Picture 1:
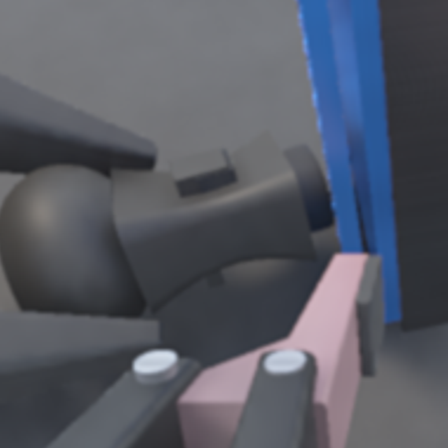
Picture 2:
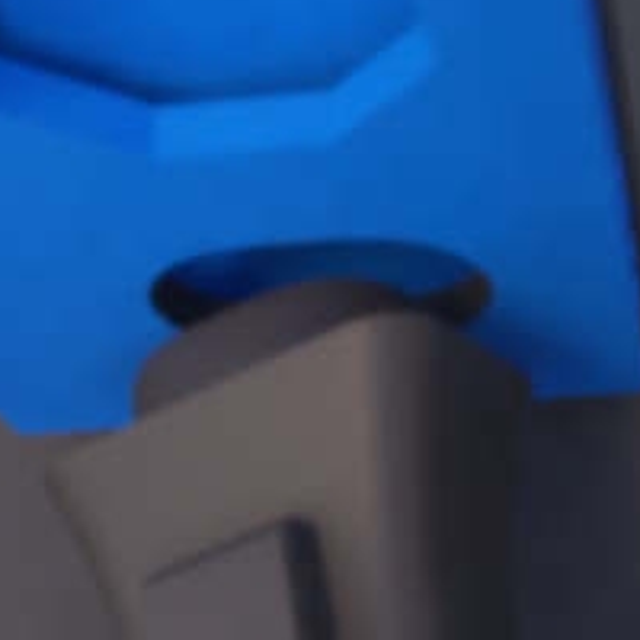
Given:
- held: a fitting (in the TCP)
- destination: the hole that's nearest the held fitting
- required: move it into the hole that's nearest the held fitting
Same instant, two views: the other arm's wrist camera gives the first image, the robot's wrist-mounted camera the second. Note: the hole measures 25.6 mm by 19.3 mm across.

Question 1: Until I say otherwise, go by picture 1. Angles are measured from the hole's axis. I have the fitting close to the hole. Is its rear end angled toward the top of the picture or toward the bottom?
Bottom
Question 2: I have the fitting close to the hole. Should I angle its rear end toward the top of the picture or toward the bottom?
Top
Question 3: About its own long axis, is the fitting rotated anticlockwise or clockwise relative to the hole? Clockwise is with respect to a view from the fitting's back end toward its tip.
Anticlockwise
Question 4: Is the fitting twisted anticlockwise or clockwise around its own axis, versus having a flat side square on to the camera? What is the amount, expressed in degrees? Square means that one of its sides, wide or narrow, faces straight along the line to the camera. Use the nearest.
Clockwise, 27°
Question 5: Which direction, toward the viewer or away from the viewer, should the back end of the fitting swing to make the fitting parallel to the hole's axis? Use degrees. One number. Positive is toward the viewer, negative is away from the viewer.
-9
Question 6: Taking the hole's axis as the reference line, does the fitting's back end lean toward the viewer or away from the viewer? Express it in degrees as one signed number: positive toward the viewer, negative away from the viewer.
9
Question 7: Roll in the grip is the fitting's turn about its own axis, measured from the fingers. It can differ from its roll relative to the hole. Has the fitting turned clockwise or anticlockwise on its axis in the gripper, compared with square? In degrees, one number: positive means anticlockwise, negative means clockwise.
30
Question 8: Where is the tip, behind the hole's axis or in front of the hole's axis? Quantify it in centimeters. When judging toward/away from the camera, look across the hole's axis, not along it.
Behind, 0.5 cm
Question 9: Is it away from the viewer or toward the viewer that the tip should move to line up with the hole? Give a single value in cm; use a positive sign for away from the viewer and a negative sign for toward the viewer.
-0.5
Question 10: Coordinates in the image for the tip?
(319, 184)
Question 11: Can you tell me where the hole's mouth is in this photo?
(330, 184)
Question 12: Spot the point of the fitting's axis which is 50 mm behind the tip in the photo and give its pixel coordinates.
(83, 253)
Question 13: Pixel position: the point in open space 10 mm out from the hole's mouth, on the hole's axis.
(284, 192)
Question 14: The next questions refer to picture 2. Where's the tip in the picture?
(280, 348)
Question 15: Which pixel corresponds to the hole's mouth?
(321, 297)
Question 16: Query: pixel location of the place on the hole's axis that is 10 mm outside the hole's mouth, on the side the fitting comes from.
(316, 434)
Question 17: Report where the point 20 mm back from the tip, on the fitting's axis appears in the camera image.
(322, 626)
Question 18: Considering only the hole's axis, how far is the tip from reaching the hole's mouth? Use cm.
0.2 cm
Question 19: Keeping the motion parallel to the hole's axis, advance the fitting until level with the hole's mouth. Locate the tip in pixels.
(281, 318)
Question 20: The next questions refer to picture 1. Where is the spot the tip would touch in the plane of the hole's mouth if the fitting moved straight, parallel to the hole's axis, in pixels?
(329, 182)
